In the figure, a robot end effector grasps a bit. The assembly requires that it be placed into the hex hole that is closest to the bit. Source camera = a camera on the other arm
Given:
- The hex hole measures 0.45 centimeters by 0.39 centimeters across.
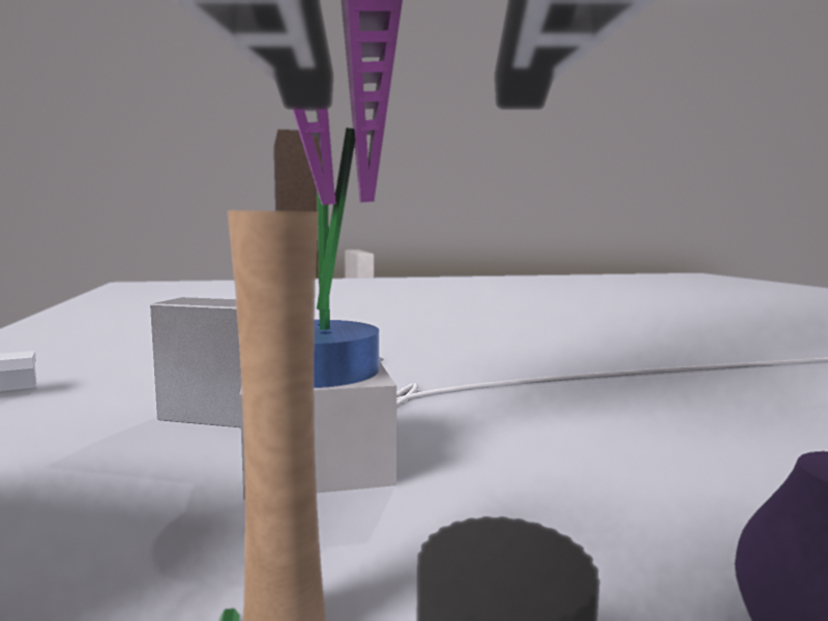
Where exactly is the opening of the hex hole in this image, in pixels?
(326, 332)
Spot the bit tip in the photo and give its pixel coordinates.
(321, 309)
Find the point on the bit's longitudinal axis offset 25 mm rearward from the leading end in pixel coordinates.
(334, 234)
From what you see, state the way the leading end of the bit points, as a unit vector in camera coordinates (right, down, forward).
[-0.18, 0.98, 0.10]
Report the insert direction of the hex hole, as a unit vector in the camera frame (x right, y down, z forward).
[-0.01, 0.99, 0.15]
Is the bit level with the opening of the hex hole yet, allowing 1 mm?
no
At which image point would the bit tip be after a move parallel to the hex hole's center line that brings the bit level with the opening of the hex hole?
(321, 332)
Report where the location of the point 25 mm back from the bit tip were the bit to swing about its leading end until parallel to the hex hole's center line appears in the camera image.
(320, 233)
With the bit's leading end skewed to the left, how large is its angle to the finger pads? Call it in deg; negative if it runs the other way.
15
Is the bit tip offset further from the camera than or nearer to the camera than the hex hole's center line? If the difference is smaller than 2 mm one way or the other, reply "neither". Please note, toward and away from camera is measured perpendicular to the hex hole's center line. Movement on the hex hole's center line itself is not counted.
neither
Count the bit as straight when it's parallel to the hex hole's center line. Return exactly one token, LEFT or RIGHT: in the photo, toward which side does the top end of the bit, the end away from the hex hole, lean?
RIGHT
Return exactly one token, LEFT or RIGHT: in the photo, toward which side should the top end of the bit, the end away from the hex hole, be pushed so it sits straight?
LEFT
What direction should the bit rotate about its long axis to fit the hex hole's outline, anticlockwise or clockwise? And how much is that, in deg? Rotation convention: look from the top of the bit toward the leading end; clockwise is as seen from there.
Unclear from this view: probably between 8° clockwise and 31° anticlockwise. A closer look or another angle would help.
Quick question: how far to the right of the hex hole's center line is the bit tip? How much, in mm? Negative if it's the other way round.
-1.5
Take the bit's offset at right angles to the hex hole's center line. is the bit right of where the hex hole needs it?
no
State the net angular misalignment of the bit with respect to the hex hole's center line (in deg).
10
